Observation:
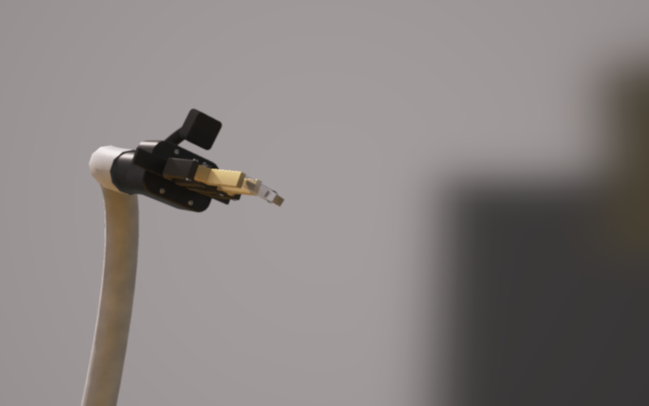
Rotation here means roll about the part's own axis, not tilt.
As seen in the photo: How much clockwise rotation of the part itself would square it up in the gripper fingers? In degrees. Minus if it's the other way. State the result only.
-7
